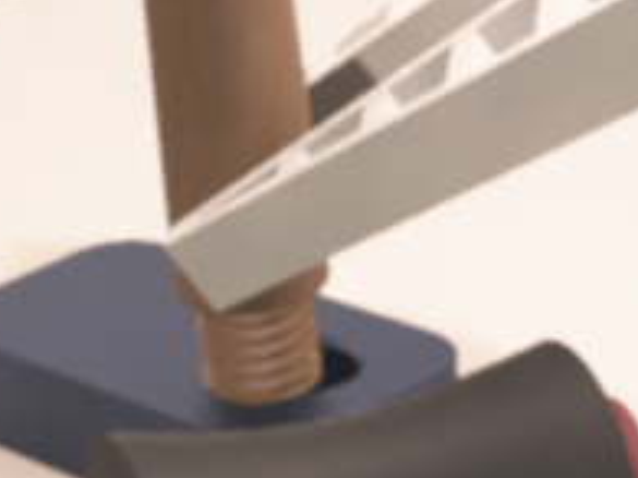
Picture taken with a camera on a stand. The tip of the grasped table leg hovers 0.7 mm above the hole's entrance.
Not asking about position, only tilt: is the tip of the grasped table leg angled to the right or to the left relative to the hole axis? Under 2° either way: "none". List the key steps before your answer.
Tip at [263, 379]
50 mm back along its center line: [222, 37]
If it were straight, that would be at [240, 27]
The difference has a component of 18.6 px to the left
At about 7.91 px/mm, that's 18.6 / 7.91 = 2.4 mm
Its tail end leans asin(2.4 / 50) = 3° that way, so its tip points to the right
So: right
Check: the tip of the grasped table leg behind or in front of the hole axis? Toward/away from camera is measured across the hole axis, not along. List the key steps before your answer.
Tip at [263, 379], hole at [294, 363]
Gap along the axis ≈ 0.7 mm
Pushed straight in, it lands at [264, 383]
Its miss has a component of 18.5 px toward the viewer
Scale that way ≈ 3.16 px/mm
Offset = 18.5 / 3.16 = 5.9 mm
So: in front
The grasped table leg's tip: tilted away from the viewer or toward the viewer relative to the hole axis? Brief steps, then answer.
If it were straight, the grasped table leg would be seen about 65° from end-on
It's seen about 61° from end-on
Its tail end leans 65 - 61 = 4° toward the viewer, so its tip points away from the viewer
So: away
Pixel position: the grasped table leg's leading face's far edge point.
[262, 354]
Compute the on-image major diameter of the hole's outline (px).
130
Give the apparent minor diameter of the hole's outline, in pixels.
54
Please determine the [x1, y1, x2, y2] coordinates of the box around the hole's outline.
[230, 336, 359, 391]
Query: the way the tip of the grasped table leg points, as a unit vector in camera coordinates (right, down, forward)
[0.18, 0.88, 0.45]
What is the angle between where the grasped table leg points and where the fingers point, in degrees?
58
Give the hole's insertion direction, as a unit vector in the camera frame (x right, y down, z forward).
[0.12, 0.91, 0.41]
